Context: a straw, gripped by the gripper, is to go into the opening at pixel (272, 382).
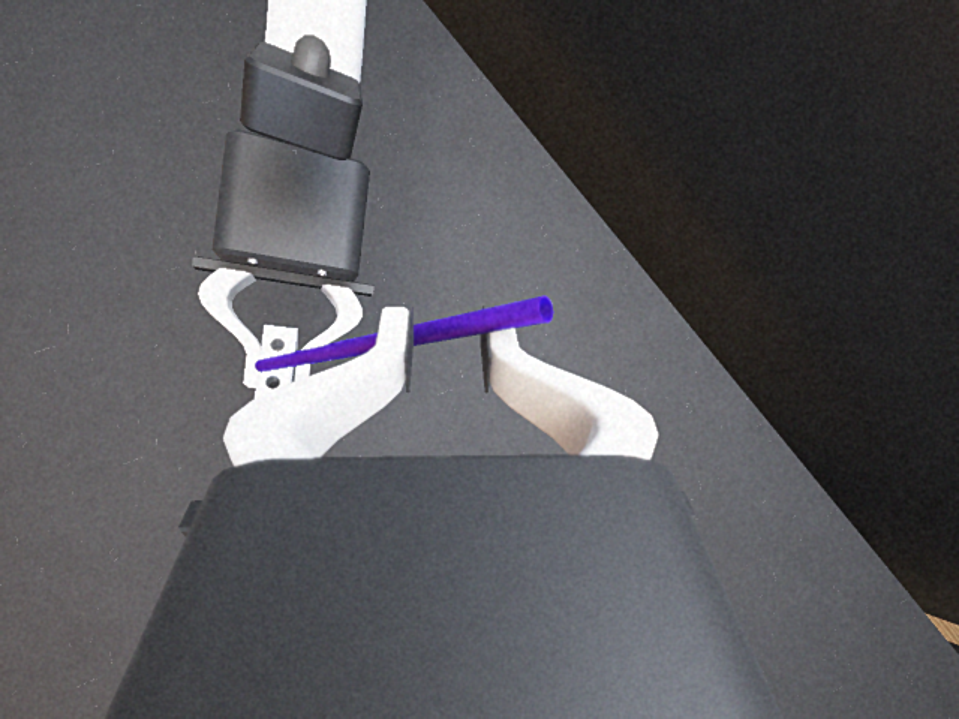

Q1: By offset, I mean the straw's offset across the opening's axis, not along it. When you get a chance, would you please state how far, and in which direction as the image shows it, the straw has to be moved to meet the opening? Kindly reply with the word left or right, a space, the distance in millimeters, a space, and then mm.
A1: right 5 mm
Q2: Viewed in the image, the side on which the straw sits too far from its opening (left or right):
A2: Left
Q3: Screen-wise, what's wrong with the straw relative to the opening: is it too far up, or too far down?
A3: It's too far up on the screen.
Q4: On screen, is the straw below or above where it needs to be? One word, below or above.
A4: above
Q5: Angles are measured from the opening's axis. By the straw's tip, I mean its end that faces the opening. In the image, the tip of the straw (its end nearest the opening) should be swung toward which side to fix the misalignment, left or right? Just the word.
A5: right
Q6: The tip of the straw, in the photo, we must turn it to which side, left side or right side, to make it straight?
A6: right
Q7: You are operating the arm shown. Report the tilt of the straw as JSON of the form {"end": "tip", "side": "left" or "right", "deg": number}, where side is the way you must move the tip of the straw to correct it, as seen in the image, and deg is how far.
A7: {"end": "tip", "side": "right", "deg": 27}
